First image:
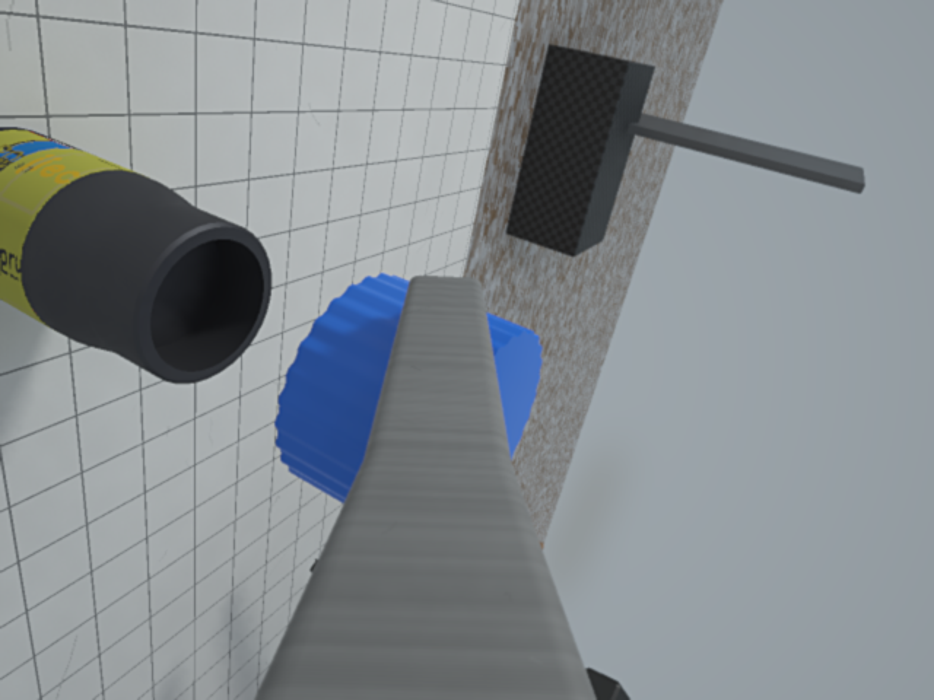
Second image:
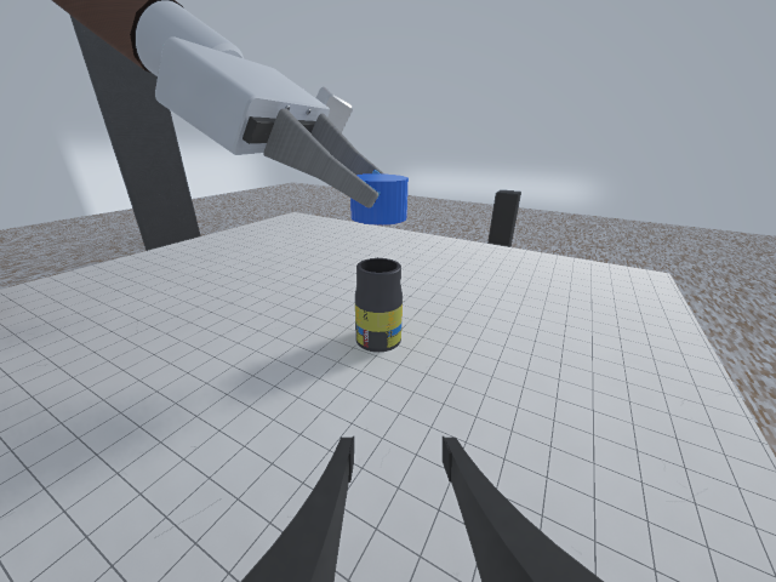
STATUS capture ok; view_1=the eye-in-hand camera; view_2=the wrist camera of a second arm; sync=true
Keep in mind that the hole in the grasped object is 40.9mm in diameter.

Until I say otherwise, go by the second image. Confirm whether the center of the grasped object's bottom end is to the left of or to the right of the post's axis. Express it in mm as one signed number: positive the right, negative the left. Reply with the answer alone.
-0.2
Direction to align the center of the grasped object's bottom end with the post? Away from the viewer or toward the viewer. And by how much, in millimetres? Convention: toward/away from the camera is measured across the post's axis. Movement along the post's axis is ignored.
Away, 0.1 mm
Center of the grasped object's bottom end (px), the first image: (354, 377)
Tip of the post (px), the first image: (212, 306)
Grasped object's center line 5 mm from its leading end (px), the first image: (373, 387)
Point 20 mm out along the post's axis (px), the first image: (276, 338)
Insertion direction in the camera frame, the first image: [-0.85, -0.37, 0.37]
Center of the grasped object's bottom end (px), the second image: (378, 218)
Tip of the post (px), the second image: (378, 265)
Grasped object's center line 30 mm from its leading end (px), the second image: (379, 179)
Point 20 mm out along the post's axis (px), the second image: (379, 243)
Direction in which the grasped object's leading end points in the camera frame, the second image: [-0.02, 0.90, 0.44]
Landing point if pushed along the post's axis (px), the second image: (378, 265)
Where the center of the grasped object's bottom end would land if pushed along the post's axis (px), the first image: (211, 307)
